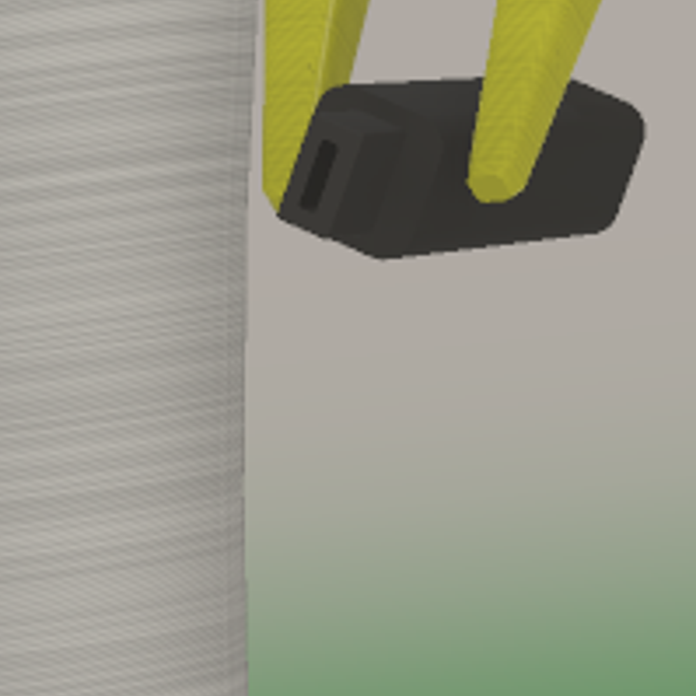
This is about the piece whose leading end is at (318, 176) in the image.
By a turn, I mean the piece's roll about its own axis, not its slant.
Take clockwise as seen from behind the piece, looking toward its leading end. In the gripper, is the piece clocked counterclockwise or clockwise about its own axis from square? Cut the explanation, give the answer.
counterclockwise
